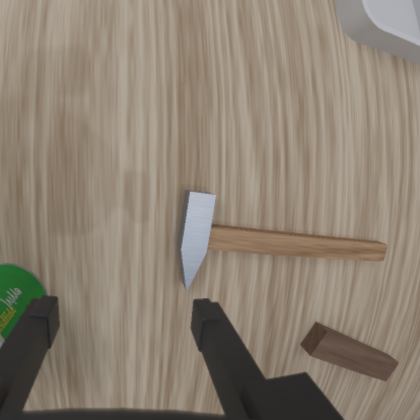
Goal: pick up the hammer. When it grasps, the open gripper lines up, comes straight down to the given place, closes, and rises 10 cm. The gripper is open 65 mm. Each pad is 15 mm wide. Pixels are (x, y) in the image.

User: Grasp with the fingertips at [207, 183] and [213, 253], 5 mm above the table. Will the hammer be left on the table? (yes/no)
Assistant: no
